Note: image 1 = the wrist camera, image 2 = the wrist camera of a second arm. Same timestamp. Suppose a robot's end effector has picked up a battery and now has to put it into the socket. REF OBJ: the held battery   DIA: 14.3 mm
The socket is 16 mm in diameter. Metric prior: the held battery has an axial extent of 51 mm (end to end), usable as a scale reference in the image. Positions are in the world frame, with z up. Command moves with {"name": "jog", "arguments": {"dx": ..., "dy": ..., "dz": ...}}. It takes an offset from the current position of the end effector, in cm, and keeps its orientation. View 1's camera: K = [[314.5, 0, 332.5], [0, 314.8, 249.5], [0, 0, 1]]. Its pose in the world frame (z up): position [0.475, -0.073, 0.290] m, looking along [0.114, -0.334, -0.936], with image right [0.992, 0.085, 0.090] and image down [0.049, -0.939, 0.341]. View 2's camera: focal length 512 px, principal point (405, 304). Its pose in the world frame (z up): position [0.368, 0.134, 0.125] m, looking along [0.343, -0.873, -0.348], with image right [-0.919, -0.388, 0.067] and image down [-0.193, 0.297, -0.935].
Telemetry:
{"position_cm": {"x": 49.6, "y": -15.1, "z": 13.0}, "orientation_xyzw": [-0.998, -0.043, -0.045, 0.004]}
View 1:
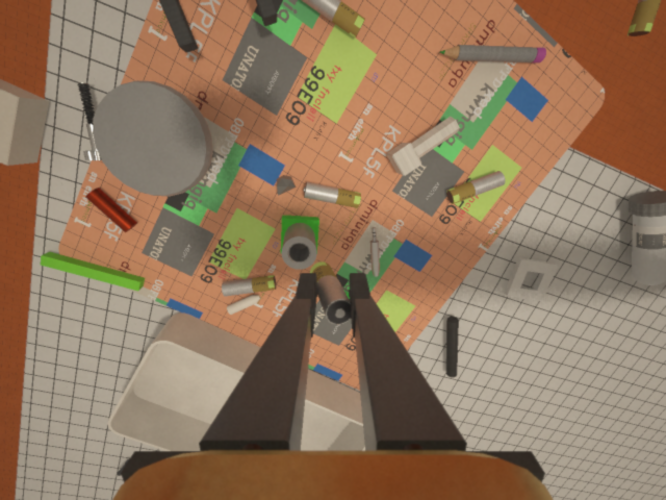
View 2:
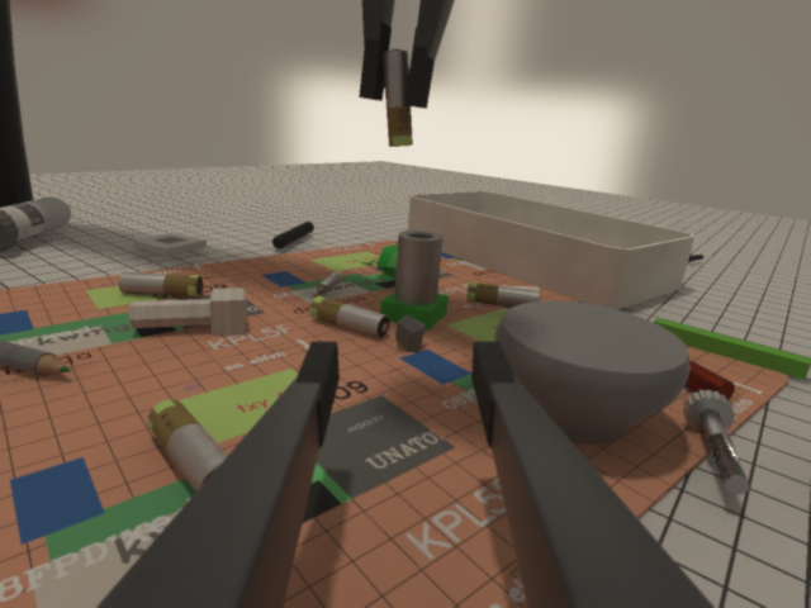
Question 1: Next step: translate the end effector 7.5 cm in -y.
{"name": "jog", "arguments": {"dx": 0.0, "dy": -7.5, "dz": 0.0}}
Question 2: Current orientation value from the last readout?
[-0.998, -0.043, -0.045, 0.004]
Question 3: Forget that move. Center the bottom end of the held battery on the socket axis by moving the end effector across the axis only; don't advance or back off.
{"name": "jog", "arguments": {"dx": -1.4, "dy": -0.8, "dz": 0.0}}
